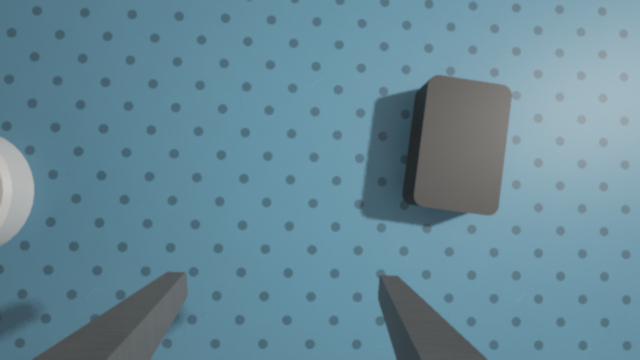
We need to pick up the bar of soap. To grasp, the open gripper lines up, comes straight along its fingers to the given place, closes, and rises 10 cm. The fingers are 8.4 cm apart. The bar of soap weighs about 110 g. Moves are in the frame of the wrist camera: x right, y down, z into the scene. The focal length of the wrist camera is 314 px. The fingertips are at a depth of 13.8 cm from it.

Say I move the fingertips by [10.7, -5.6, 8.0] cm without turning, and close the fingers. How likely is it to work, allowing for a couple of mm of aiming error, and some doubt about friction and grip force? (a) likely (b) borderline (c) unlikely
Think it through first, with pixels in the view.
Open fingertips: [391, 163] and [510, 167]
Their height above the table: 2.0 cm
Way in: clear.
The fingers overlap it by 0.9 cm from their tips.
Width at the pads: 6.0 cm
Once gripped, the pads press on it about 5° from head-on.
Weight: about 110 g
Center of mass: [454, 147]
The pads can hold that.
Answer: a
